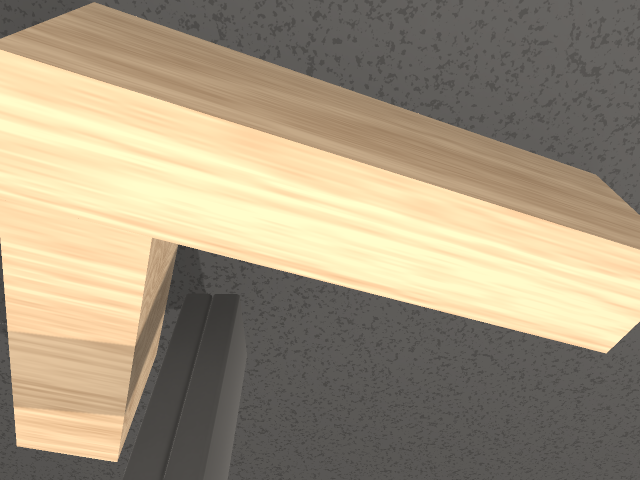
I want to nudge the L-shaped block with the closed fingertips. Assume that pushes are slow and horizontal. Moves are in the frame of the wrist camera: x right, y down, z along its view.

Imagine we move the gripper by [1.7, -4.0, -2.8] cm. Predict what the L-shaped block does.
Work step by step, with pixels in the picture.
The push goes from [218, 325] to [279, 127].
In the picture, it goes mostly up.
The center of mass is at [248, 235]. Projected to the push's height, it's at [249, 229].
The push's line passes through the center of mass.
Pushing up, through the center of mass, slides it with almost no turn.
Answer: It slides along with almost no turn.

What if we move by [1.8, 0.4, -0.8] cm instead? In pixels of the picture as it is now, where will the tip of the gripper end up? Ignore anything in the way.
[294, 348]

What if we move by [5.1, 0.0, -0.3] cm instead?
[435, 327]
